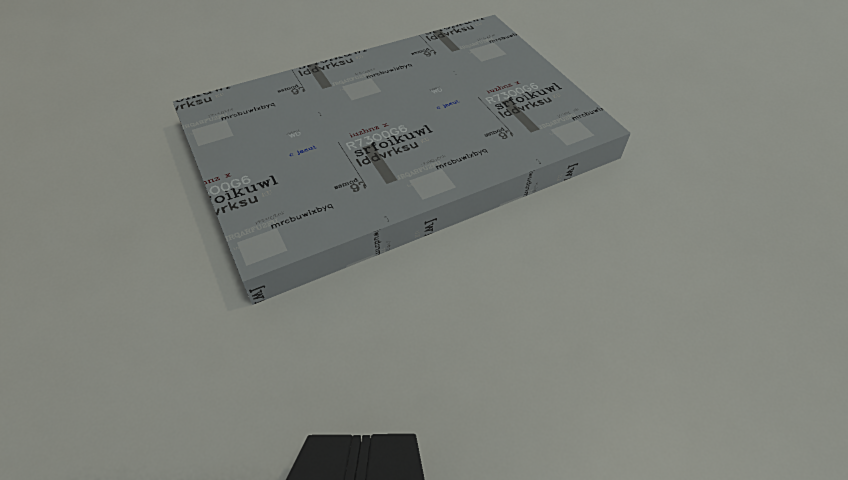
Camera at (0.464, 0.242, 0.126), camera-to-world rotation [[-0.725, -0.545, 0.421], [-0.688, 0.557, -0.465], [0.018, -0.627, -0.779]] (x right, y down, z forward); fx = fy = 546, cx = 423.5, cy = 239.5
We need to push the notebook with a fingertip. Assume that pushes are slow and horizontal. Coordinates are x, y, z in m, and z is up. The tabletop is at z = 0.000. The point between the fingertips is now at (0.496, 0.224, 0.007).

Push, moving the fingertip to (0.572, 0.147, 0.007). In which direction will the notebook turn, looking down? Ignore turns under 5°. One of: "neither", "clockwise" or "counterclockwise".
clockwise

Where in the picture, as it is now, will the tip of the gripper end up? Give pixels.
(379, 129)

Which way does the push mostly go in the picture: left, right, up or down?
up

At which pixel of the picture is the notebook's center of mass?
(398, 130)

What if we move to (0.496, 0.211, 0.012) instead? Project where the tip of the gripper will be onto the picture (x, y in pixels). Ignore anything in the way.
(408, 411)

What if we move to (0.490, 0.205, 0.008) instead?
(445, 417)
